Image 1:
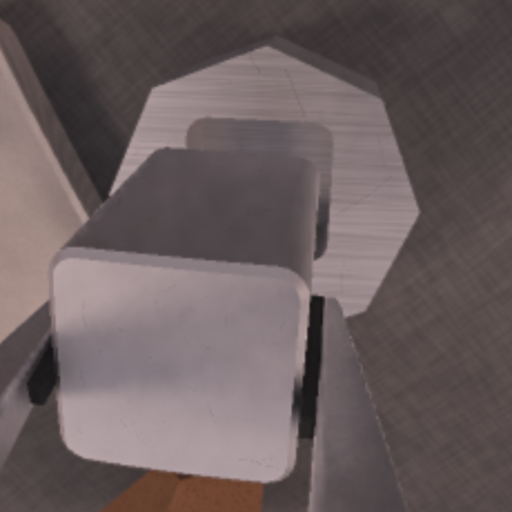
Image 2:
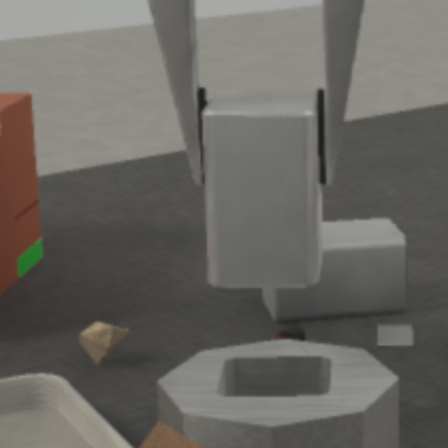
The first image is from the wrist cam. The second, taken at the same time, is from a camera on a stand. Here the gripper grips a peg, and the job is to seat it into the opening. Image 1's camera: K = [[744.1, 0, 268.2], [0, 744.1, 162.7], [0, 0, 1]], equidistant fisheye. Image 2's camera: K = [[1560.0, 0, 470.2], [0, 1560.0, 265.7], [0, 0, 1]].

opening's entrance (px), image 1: (257, 191)
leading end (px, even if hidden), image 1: (229, 233)
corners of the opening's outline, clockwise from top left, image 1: (186, 116), (334, 123), (326, 262), (186, 253)
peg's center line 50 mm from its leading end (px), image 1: (185, 346)
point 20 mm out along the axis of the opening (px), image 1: (249, 216)
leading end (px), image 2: (267, 272)
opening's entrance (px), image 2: (275, 375)
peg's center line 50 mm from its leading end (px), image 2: (263, 129)
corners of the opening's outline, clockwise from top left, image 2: (225, 357), (331, 356), (329, 395), (215, 397)
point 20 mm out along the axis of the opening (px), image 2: (274, 321)
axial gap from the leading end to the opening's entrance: 37.4 mm
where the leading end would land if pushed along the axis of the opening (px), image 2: (269, 374)
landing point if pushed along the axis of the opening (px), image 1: (249, 183)

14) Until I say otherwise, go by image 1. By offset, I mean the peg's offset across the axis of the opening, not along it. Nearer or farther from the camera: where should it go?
farther

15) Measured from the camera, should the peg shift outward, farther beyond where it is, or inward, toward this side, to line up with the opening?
Outward

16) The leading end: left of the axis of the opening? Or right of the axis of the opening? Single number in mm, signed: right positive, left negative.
-2.6

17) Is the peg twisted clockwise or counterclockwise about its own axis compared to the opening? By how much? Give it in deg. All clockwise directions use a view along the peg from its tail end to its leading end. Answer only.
clockwise, 1 degree

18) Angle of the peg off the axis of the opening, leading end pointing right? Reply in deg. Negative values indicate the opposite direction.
0
